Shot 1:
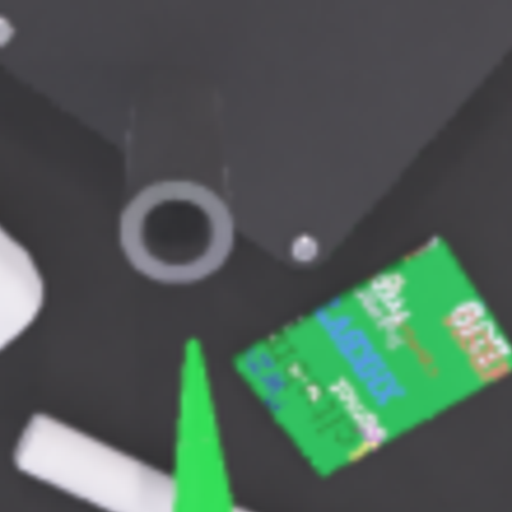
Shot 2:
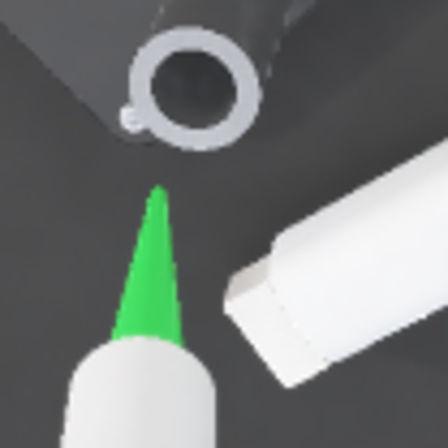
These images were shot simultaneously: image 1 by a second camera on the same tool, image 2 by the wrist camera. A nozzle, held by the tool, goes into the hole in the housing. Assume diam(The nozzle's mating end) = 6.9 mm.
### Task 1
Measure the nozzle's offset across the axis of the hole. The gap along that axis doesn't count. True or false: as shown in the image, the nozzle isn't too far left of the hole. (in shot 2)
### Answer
True

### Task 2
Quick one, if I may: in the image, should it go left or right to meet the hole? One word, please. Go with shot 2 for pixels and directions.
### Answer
left

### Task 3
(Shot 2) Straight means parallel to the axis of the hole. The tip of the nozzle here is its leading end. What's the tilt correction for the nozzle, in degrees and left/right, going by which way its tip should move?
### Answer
8° right

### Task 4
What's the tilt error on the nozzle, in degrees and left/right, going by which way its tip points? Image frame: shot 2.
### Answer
8° left

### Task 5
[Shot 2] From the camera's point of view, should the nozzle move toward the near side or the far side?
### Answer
Toward the far side.
